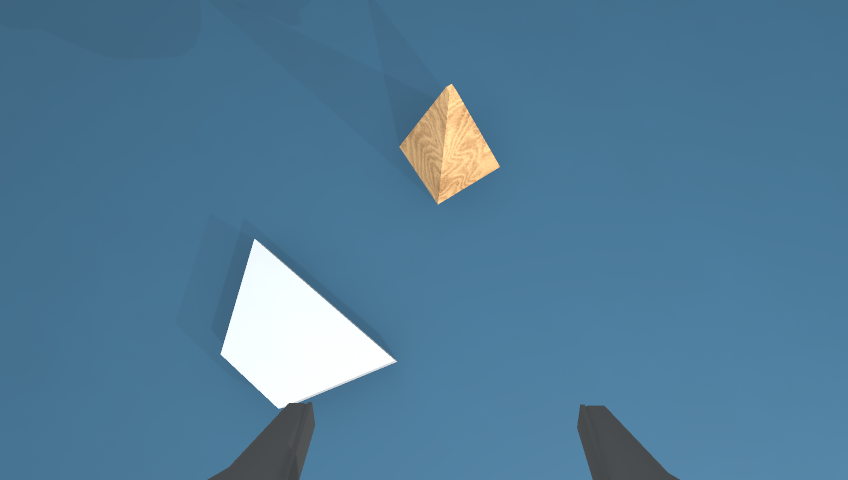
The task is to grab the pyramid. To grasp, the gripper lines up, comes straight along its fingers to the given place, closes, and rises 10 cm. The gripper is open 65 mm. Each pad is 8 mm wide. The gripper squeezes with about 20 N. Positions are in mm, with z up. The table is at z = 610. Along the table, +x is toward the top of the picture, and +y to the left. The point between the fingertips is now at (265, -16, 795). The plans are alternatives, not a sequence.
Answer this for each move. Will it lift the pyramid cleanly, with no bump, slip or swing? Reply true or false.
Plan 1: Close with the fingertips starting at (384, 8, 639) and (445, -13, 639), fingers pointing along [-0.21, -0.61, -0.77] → false
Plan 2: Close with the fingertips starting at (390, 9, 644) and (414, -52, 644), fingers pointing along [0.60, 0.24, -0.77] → true
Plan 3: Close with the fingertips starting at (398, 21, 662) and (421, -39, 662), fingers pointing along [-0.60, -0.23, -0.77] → true
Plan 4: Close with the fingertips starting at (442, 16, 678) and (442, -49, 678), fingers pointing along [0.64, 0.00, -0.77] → false
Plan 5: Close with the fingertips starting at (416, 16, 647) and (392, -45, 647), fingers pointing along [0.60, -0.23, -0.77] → false
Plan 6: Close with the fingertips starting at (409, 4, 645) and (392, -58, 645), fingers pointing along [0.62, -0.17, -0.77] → false
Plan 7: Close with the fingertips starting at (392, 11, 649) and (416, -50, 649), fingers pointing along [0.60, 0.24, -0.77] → true
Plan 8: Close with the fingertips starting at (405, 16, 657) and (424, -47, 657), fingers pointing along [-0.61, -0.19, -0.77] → true
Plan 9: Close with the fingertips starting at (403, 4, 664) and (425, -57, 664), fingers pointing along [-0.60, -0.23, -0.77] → true
